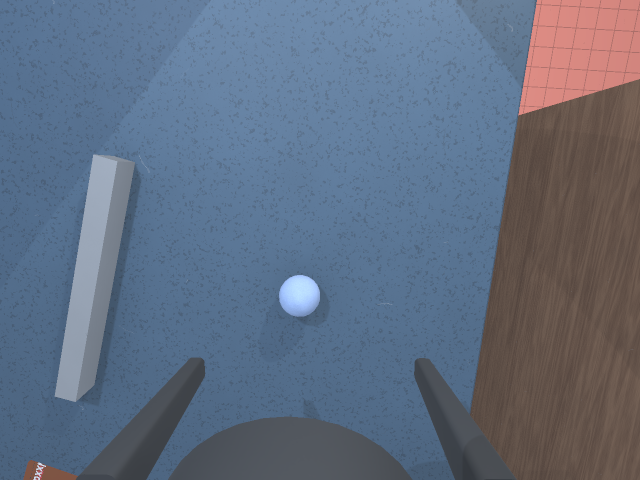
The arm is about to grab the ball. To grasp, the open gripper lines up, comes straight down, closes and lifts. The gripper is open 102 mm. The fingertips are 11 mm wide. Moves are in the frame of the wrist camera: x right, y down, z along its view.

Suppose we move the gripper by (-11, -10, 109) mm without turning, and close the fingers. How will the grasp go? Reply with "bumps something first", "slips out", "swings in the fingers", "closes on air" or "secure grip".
secure grip
